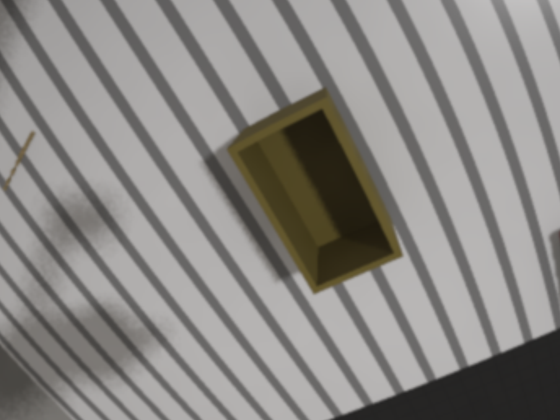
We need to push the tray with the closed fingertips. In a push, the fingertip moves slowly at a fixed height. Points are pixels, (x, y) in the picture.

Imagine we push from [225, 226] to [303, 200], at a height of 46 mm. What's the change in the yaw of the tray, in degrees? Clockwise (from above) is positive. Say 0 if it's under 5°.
0

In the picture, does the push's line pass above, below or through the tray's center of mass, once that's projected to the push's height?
Through it

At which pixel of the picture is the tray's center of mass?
[319, 184]

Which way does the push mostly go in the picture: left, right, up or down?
right
